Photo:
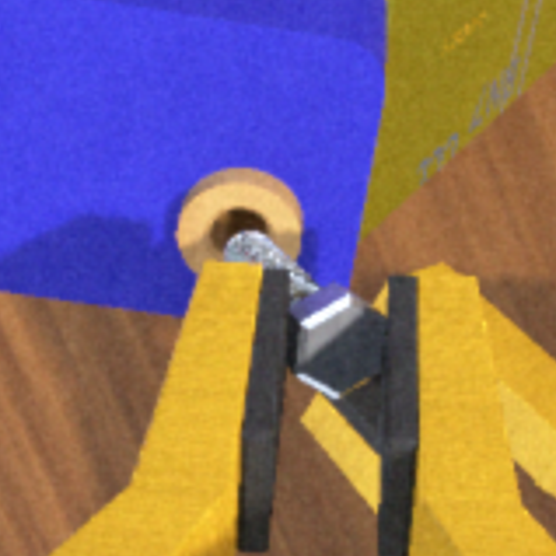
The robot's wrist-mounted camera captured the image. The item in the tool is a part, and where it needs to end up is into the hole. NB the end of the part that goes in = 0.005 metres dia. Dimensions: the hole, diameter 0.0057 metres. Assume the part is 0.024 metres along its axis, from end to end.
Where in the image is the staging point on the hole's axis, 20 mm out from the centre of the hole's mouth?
(219, 357)
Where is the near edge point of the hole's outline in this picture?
(243, 212)
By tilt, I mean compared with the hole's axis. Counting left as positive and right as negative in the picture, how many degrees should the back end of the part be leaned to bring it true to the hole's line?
21°
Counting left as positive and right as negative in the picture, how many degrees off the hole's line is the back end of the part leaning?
-21°
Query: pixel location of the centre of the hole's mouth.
(239, 237)
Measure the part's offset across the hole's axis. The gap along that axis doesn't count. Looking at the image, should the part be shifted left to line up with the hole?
Yes
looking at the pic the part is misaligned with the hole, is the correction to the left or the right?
to the left
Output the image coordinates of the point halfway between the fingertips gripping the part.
(337, 324)
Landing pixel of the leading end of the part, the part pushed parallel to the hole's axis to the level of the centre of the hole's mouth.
(251, 232)
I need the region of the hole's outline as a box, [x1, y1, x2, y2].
[209, 211, 268, 263]
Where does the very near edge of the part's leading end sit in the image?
(249, 230)
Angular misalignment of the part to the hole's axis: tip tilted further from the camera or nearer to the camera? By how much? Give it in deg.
Further, 15°
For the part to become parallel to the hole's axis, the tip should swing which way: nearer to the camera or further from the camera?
Nearer
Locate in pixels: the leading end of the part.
(247, 255)
